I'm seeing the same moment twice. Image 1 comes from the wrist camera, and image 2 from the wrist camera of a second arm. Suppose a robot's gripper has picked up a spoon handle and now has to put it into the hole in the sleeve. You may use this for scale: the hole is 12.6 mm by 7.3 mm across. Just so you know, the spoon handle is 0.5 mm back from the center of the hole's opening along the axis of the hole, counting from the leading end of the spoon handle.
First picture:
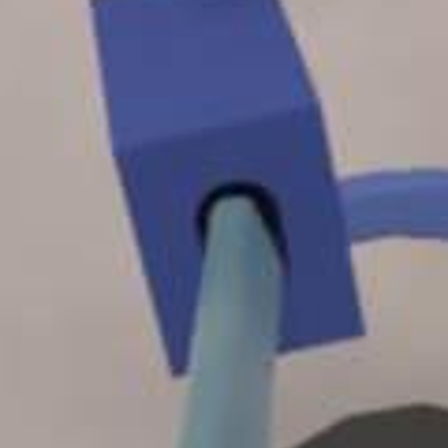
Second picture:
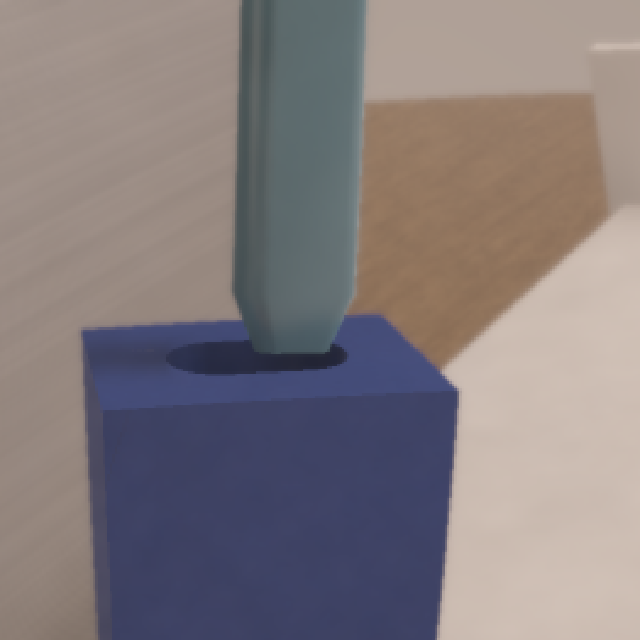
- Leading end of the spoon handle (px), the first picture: (249, 224)
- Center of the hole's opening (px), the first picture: (244, 246)
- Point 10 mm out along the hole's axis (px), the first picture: (258, 304)
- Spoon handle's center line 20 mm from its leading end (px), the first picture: (237, 338)
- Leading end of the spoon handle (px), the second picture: (291, 350)
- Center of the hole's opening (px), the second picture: (257, 355)
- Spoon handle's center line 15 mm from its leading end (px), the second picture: (300, 130)
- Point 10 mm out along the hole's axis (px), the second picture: (258, 213)
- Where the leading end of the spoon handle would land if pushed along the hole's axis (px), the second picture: (291, 357)
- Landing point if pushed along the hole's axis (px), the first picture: (248, 222)
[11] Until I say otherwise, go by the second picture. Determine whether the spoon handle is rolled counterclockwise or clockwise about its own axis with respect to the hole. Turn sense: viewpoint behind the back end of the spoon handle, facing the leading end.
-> Counterclockwise
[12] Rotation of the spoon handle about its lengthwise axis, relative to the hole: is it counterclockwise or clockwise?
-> Counterclockwise
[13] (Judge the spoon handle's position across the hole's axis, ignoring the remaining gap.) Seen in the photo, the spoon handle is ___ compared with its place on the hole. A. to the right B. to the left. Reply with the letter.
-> A
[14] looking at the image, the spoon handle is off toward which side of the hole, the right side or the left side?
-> the right side
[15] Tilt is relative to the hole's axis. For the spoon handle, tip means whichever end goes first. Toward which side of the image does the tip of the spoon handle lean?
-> Left
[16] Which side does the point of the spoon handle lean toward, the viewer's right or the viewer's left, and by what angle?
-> The viewer's left, 2°
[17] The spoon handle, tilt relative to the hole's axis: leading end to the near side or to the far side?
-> Near side
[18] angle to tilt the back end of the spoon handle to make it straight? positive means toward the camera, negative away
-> +9°
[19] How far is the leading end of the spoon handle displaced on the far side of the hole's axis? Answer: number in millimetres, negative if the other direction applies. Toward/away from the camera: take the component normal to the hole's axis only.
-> -0.3
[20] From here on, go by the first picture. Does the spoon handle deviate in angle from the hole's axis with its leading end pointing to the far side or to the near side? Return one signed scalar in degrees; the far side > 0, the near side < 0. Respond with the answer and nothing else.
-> 4
